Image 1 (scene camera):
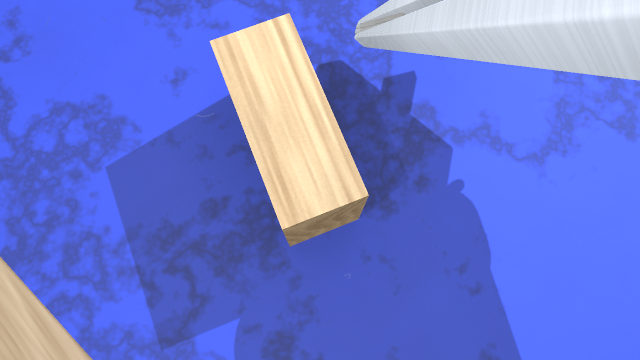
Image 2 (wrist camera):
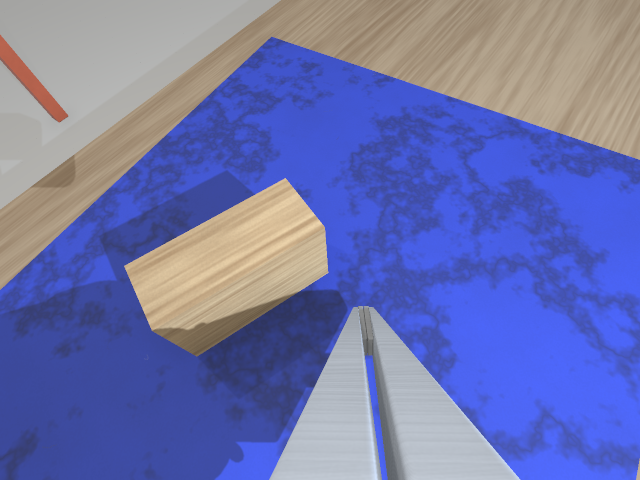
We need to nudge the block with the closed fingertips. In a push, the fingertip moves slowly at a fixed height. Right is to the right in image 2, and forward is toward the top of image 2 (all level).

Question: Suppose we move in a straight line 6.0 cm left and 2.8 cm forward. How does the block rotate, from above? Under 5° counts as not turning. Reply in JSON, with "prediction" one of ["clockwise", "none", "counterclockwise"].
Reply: {"prediction": "counterclockwise"}
